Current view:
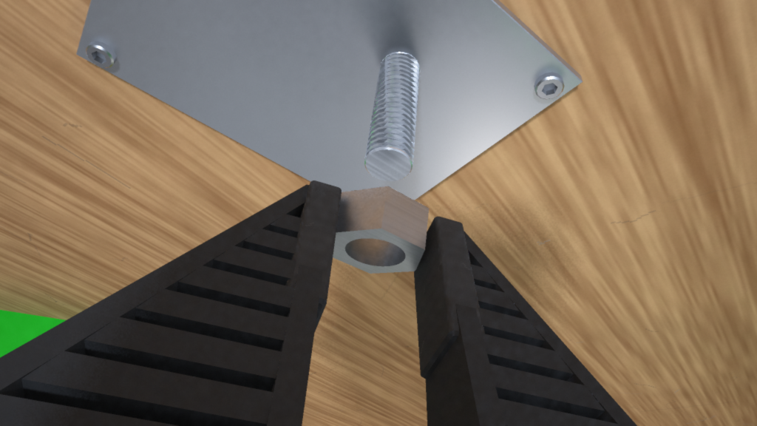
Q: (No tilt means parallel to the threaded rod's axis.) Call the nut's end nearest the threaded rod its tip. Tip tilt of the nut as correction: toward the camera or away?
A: As correction, the tip should be tilted 7.0° away from the camera.
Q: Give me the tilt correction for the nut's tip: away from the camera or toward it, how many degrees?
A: Away from the camera, 7.0°
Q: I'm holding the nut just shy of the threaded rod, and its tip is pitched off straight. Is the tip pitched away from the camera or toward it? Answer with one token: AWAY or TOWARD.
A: TOWARD
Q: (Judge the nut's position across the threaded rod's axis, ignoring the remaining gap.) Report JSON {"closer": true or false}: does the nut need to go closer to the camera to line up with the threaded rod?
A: {"closer": true}
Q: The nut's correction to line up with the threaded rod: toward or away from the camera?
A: Toward
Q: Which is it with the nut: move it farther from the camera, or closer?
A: Move it closer to the camera, 0.7 mm.
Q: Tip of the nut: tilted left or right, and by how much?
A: Right by 1.8°
